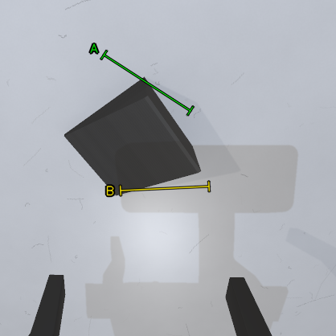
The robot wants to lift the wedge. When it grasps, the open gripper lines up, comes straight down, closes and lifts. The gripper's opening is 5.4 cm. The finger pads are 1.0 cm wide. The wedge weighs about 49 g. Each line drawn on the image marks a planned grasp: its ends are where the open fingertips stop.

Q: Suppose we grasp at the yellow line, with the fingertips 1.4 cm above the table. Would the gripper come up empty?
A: Yes.
